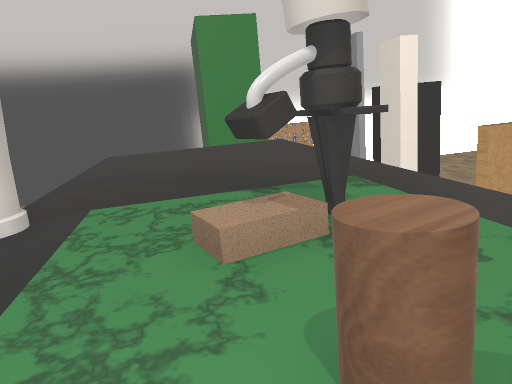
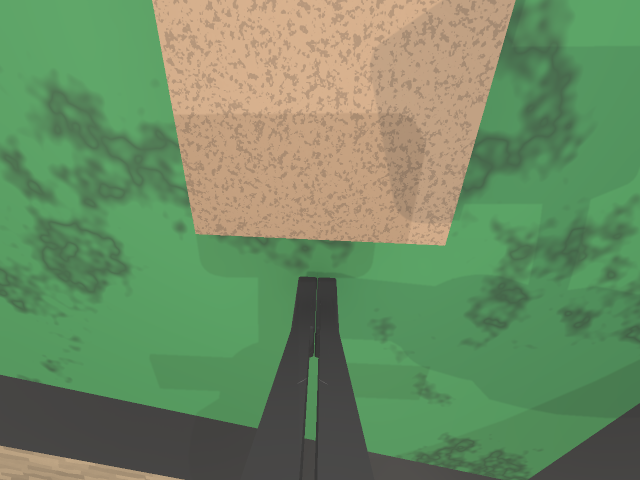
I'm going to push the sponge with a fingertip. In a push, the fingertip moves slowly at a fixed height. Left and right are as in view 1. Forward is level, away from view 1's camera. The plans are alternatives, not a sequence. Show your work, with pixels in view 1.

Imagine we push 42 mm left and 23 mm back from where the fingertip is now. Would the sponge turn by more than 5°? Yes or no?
Center of mass: (258, 222)
Path: (335, 213) to (298, 223)
The line of the push goes through the center of mass.
That leaves almost no lever to turn it.
Answer: No

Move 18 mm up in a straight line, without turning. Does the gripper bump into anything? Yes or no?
Path of the gripper's tip: (335, 213) to (335, 196)
Height above the table: 5 mm to 23 mm
Nothing is in the way.
Answer: No
